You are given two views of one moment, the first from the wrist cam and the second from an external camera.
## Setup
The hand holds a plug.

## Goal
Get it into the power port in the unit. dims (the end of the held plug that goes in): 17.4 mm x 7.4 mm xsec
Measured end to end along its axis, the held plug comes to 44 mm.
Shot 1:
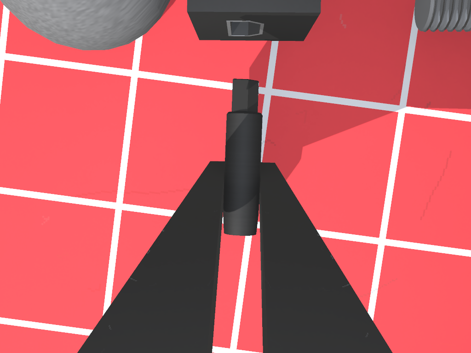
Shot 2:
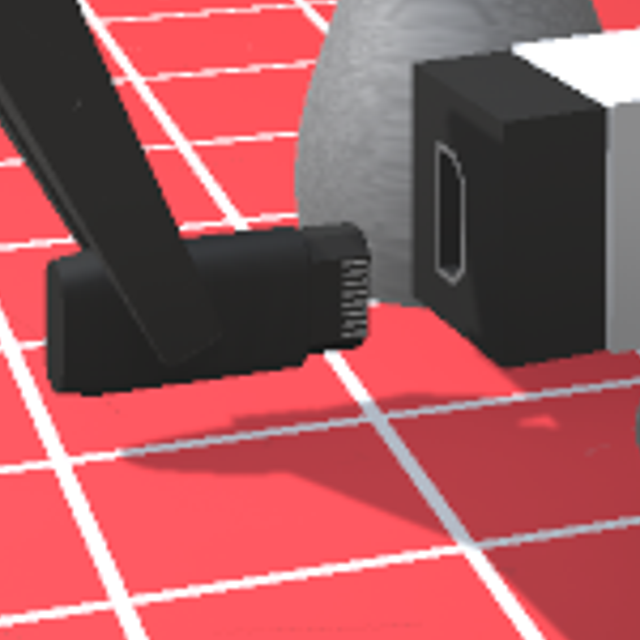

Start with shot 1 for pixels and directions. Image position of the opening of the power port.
[245, 28]
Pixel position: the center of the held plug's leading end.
[245, 83]
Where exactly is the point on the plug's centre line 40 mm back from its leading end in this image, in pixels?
[240, 218]
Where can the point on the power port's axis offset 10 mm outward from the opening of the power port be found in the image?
[244, 65]
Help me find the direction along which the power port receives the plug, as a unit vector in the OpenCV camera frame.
[0.01, -1.00, -0.07]
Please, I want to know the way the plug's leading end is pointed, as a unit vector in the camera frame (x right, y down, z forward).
[0.04, -1.00, -0.04]
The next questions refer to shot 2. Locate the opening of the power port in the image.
[450, 216]
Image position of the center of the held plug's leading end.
[360, 287]
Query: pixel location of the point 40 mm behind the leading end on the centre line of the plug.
[82, 323]
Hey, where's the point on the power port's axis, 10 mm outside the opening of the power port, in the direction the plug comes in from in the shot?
[385, 226]
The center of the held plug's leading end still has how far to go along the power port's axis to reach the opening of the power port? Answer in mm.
14.0 mm
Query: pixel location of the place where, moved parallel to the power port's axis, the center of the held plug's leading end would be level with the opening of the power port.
[451, 272]
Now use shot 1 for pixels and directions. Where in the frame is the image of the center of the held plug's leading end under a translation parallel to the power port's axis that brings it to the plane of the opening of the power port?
[246, 35]
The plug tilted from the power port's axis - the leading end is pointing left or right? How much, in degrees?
right, 1°
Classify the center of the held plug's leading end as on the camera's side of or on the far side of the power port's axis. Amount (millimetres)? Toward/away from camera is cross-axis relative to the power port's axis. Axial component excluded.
far side, 8.4 mm
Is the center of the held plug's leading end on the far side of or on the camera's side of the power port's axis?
far side
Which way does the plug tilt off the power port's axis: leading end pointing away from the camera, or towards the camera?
away
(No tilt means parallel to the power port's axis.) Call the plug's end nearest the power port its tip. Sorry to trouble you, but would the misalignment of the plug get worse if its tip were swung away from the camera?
Yes
